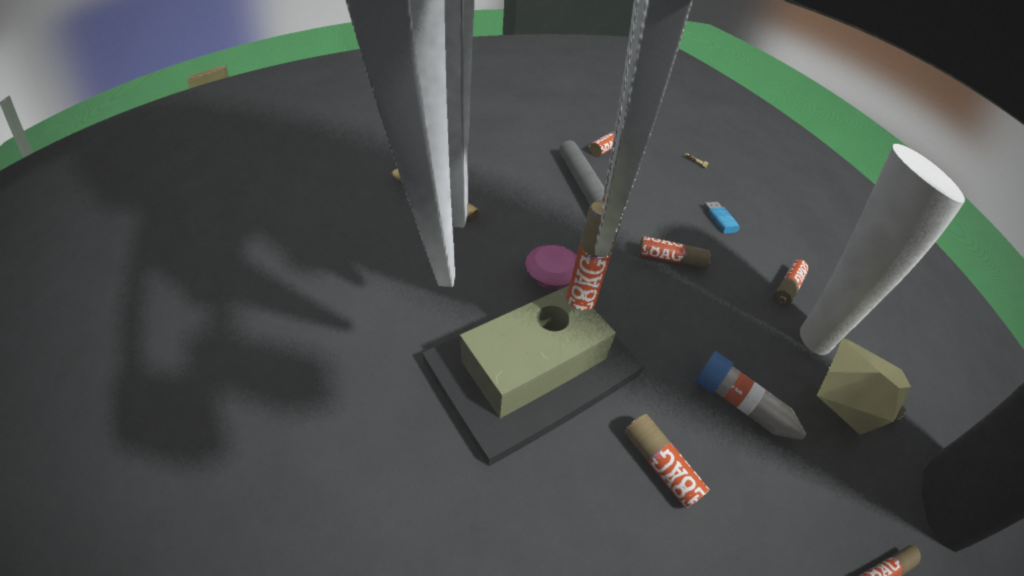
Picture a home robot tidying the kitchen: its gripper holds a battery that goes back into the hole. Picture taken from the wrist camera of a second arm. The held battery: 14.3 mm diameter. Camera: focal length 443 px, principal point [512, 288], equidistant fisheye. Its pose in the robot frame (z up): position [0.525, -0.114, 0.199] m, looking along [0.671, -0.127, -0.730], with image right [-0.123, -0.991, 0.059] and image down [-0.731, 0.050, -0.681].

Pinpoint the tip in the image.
[580, 300]
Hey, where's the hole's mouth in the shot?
[553, 318]
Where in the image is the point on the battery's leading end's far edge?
[582, 290]
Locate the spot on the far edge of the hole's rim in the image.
[556, 306]
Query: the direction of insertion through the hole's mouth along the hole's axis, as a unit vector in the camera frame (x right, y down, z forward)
[-0.06, 0.68, 0.73]
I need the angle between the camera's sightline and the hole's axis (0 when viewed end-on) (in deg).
40 deg
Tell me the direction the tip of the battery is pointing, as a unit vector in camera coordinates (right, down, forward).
[-0.12, 0.75, 0.65]
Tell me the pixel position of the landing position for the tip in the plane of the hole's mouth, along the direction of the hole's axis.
[576, 317]
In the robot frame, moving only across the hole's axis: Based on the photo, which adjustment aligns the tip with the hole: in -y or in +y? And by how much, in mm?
+y, 11.5 mm
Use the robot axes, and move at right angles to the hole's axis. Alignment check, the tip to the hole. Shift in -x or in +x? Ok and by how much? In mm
+x, 0.5 mm
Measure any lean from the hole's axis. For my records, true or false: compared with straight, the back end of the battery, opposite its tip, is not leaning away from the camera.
False
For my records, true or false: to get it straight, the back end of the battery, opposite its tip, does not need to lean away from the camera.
True
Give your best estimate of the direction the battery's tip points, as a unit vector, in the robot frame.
[-0.10, 0.07, -0.99]
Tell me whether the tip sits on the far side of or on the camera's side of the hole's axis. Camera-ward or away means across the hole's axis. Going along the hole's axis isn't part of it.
far side
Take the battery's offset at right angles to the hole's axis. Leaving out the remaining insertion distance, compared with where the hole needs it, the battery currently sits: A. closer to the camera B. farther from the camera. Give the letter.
B
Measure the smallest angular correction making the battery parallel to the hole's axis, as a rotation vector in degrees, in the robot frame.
[-4, -6, 0]
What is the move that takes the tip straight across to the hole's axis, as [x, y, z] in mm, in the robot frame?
[0.5, 11.5, 0.0]
